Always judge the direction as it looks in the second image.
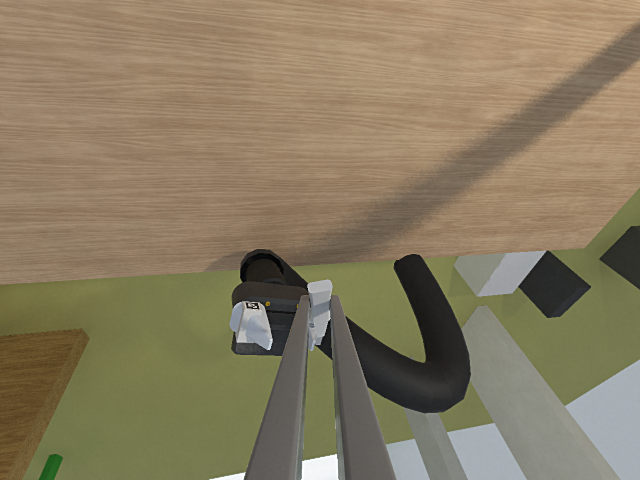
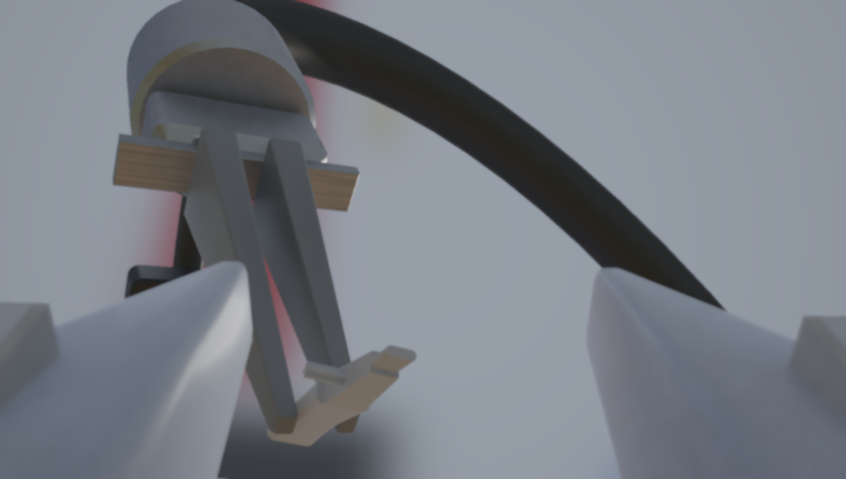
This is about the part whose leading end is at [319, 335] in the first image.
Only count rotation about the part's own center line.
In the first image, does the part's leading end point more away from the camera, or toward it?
away
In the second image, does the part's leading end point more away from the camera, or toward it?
toward
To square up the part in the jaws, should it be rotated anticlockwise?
yes
